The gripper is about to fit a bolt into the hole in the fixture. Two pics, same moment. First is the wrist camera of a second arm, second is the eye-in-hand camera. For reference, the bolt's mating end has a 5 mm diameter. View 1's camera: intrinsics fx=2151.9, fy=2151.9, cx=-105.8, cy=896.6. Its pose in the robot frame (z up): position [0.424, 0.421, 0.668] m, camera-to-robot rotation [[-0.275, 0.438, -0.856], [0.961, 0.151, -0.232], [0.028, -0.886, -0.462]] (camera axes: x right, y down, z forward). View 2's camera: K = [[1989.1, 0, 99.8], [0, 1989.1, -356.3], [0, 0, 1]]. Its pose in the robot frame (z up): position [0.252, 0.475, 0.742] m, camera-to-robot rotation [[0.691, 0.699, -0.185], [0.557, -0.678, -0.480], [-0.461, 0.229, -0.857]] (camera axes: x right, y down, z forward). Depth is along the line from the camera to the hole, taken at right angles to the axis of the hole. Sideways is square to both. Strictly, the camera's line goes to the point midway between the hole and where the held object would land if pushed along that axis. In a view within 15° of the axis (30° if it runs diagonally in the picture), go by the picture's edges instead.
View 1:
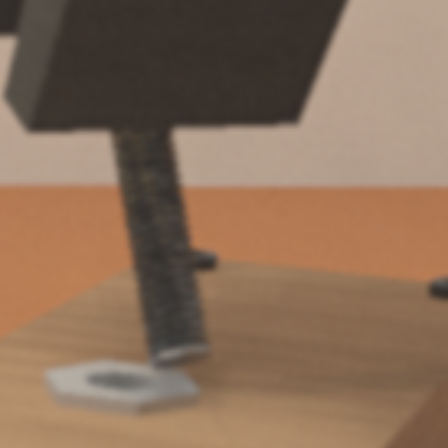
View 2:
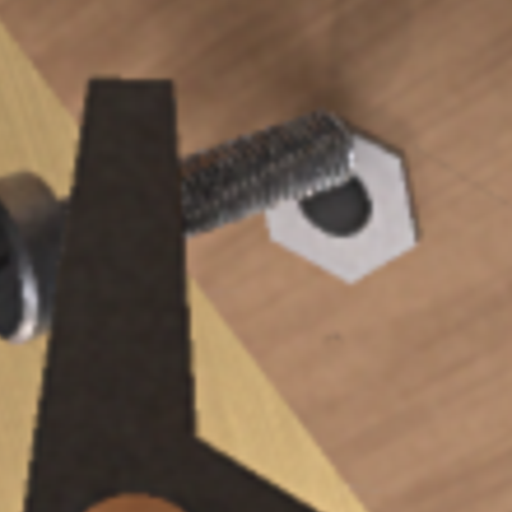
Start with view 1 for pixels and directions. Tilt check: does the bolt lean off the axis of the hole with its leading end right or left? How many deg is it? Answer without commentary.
right, 14°
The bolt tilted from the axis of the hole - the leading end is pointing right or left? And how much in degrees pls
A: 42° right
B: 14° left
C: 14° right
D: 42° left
C
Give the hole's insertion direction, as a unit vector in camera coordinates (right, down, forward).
[-0.03, 0.89, 0.46]
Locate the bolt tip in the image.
(180, 360)
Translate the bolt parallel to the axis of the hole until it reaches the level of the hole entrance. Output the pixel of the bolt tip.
(179, 377)
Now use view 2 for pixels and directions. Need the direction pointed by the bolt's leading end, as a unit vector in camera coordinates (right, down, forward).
[0.84, -0.14, 0.53]
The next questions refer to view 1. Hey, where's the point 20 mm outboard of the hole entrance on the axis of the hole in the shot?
(143, 99)
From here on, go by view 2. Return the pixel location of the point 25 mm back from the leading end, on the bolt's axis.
(7, 260)
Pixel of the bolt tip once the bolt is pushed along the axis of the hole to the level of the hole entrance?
(339, 136)
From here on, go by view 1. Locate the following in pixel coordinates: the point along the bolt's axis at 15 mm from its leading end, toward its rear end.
(147, 164)
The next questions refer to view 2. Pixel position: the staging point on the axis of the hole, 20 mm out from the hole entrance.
(211, 358)
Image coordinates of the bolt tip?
(332, 145)
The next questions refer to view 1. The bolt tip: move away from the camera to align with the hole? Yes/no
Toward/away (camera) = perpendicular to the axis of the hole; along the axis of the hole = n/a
no
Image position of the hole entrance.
(121, 380)
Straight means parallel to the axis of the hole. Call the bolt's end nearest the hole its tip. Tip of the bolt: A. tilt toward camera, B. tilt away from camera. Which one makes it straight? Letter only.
B
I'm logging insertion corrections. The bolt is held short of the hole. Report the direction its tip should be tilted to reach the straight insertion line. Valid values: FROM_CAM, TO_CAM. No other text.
FROM_CAM
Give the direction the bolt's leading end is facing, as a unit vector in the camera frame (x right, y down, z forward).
[0.17, 0.99, 0.00]
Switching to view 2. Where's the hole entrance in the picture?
(333, 199)
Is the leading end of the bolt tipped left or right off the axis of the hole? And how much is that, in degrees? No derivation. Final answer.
right, 25°
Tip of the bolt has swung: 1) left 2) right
2
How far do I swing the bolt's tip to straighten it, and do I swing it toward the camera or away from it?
16°, away from the camera
